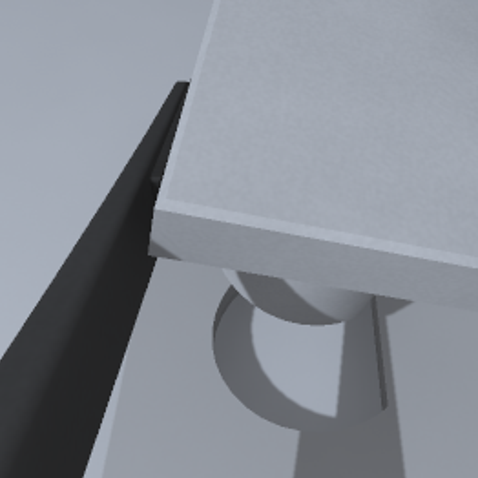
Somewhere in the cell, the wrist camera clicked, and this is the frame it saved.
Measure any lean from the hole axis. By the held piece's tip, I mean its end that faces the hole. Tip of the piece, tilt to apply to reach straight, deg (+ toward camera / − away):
9.8°
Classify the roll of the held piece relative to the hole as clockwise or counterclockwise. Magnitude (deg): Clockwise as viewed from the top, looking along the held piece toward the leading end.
4.9° clockwise
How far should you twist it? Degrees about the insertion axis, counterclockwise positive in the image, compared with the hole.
+4.9
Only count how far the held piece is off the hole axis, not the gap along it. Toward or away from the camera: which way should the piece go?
Toward the camera
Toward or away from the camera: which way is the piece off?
Away from the camera
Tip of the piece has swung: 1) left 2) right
1
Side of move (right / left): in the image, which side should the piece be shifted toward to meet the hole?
Right
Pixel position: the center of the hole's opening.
[317, 328]
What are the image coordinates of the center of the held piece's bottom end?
[310, 230]
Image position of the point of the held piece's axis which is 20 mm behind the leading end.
[337, 172]
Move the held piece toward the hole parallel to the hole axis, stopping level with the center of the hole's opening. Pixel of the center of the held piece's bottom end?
[304, 287]
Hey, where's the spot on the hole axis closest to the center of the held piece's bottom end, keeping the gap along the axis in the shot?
[324, 271]
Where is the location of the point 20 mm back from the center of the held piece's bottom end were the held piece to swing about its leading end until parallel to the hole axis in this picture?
[318, 154]
